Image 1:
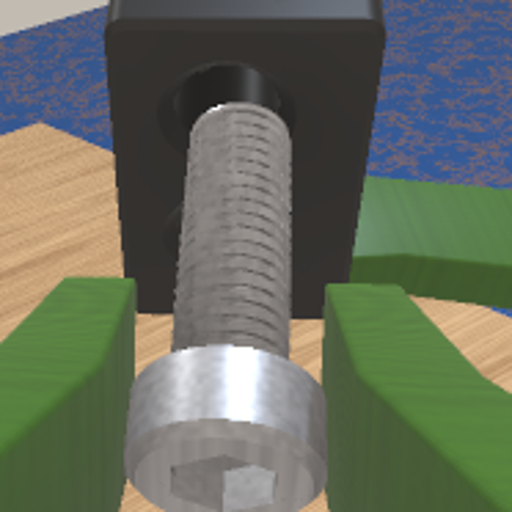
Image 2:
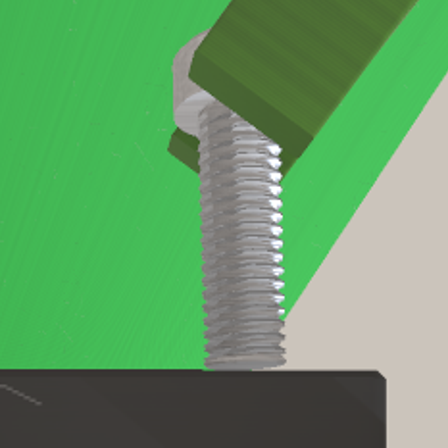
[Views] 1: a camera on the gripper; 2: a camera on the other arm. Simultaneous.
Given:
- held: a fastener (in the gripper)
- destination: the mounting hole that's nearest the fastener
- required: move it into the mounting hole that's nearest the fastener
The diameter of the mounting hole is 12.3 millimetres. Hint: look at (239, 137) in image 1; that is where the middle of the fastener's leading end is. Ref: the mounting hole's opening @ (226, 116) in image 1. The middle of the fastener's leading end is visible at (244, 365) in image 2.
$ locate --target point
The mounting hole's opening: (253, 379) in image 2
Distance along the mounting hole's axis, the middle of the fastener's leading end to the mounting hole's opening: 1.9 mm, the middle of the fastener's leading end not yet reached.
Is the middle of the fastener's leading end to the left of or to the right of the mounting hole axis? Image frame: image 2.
Left
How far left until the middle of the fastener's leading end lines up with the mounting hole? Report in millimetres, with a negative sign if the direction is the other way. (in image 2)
-1.3
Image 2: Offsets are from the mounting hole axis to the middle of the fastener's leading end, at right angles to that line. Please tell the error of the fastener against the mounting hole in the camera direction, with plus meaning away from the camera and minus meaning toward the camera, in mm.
-2.0 mm
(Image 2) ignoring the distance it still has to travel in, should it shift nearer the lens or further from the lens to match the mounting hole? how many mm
further from the lens, 2.0 mm
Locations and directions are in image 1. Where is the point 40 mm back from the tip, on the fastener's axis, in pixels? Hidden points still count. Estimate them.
(225, 432)
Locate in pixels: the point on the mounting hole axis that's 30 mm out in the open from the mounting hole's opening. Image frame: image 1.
(220, 316)
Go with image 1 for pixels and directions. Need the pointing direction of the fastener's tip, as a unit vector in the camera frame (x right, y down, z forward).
[0.11, -0.76, 0.64]
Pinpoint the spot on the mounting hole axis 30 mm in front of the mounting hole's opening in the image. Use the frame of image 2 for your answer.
(253, 173)
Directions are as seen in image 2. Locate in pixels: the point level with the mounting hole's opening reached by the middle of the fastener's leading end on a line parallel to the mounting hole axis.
(244, 379)
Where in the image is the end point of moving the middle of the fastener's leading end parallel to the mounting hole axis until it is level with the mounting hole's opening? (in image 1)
(240, 127)
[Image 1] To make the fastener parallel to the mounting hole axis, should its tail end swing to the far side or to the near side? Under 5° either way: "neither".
neither
